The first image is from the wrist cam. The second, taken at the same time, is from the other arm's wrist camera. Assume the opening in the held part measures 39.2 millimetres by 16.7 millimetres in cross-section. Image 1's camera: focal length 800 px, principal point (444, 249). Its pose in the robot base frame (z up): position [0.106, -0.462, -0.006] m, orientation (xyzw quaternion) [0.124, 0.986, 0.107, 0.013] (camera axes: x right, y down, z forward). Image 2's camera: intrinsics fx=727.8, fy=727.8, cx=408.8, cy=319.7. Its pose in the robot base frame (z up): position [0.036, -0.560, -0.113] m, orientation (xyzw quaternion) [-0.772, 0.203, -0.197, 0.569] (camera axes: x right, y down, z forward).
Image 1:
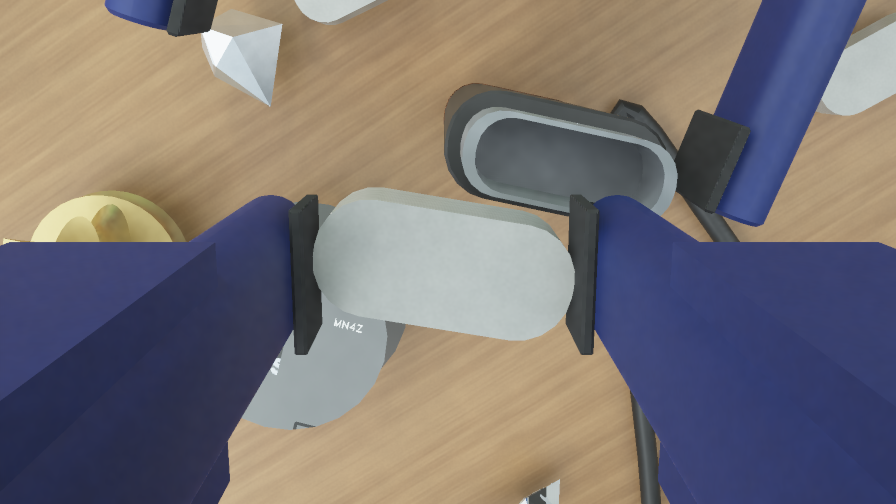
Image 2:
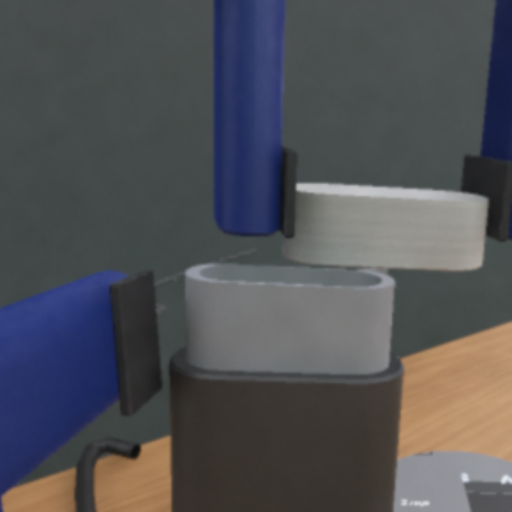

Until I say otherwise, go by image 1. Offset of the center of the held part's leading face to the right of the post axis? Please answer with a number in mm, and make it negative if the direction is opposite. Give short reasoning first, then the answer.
Leading end at (444, 252), post at (569, 169)
Gap along the axis ≈ 0.2 mm
Pushed straight on, it lands at (444, 251)
Its miss has a component of 124.5 px to the left
Scale that way ≈ 5.78 px/mm
Offset = 124.5 / 5.78 = 21.5 mm
So: -21.5
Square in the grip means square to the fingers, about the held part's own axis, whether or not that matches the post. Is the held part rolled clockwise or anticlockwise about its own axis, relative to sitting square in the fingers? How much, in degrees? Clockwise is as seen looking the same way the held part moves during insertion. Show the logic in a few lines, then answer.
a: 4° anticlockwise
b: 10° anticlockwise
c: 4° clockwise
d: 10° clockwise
Across its leading end, its midline runs from (326, 232) to (560, 271)
Square in the fingers, that would run from (325, 252) to (562, 252)
So it's rolled about 10° clockwise
So: d
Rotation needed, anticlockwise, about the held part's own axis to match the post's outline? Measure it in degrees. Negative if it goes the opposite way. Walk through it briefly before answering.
Across its leading end, its midline runs from (326, 232) to (560, 271)
Matched to the post, that would run from (327, 227) to (559, 276)
So it's rolled about 3° anticlockwise
So: -3
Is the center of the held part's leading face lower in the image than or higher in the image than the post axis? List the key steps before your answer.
Leading end at (444, 252), post at (569, 169)
Gap along the axis ≈ 0.2 mm
Pushed straight on, it lands at (444, 251)
Its miss has a component of 82.8 px toward the bottom of the picture
Scale that way ≈ 5.71 px/mm
Offset = 82.8 / 5.71 = 14.5 mm
So: lower
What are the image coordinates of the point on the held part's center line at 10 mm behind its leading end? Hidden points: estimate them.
(444, 265)
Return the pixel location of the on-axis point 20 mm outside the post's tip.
(590, 184)
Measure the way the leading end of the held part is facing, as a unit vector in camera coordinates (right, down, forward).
[0.00, -0.22, 0.98]
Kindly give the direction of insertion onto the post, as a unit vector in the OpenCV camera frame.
[0.00, -0.22, 0.98]
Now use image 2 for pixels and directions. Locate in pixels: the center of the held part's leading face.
(383, 259)
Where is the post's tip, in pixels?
(292, 275)
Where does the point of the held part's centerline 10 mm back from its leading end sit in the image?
(386, 211)
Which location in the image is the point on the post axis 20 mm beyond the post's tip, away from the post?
(295, 163)
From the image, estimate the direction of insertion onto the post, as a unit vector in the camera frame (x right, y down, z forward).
[-0.07, 0.96, 0.27]
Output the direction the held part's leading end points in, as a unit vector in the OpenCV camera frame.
[-0.07, 0.96, 0.27]
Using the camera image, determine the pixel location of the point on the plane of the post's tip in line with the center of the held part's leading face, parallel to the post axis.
(383, 259)
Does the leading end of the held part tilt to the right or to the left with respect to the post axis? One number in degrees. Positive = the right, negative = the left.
0
